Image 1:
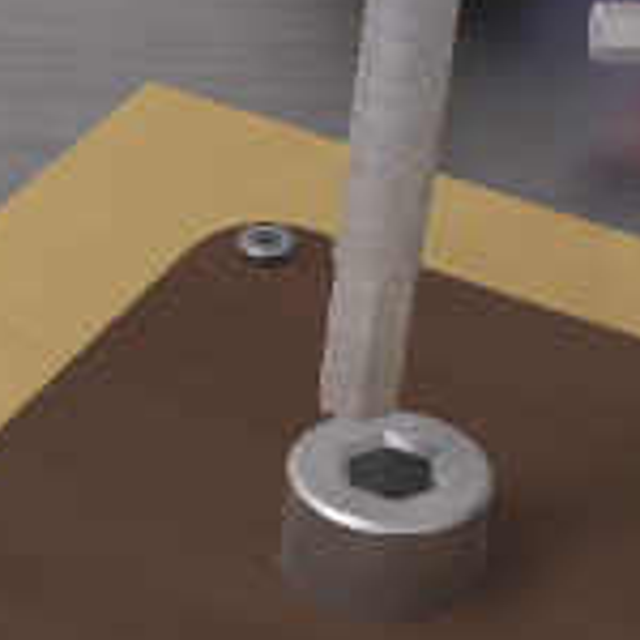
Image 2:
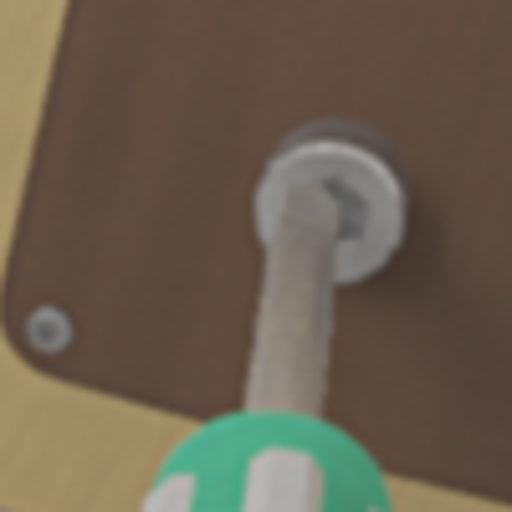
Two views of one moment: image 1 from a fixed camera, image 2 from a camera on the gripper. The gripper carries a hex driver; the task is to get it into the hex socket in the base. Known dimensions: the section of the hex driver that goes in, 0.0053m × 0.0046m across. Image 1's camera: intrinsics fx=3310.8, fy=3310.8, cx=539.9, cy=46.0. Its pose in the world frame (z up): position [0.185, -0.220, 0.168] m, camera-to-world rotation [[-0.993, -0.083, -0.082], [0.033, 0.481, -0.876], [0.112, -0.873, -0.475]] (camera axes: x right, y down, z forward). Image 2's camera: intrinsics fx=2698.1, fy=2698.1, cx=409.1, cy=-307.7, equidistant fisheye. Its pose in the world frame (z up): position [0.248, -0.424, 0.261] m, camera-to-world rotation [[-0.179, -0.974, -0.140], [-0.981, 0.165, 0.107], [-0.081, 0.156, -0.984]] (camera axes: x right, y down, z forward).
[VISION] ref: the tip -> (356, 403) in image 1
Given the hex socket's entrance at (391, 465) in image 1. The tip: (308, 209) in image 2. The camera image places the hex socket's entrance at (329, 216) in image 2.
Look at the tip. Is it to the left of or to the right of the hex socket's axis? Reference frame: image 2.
left
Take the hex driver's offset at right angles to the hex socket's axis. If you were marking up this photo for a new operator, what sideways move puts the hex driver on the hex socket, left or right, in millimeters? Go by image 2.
Right, 2 mm
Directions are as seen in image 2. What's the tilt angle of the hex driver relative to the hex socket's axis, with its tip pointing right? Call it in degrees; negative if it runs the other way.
-4
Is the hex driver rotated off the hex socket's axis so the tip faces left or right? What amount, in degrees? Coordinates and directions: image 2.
left, 4°
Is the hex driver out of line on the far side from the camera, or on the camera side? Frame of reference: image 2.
On the camera side, 2 mm.
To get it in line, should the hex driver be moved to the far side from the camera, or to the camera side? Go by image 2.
To the far side from the camera, 2 mm.
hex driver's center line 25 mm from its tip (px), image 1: (408, 31)
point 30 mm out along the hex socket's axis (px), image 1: (439, 40)
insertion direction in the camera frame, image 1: [-0.11, 0.87, 0.48]
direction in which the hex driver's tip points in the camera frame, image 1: [-0.14, 0.90, 0.41]
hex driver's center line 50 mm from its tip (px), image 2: (275, 482)
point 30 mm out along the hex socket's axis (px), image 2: (284, 354)
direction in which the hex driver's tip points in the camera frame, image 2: [0.01, -0.18, 0.98]
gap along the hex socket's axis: 5 mm
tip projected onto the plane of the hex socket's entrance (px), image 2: (314, 189)
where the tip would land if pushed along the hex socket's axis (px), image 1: (350, 470)
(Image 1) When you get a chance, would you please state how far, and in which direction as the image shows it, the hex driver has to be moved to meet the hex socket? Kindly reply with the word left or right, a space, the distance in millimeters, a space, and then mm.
right 3 mm
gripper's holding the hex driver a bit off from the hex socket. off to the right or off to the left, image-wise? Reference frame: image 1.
to the left
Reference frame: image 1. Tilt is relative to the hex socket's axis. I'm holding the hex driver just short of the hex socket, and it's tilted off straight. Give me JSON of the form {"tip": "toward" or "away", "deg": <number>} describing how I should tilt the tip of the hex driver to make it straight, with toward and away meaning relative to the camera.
{"tip": "away", "deg": 4}
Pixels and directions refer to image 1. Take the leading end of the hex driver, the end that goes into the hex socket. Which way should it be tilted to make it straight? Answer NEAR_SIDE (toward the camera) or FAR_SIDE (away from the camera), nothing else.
FAR_SIDE
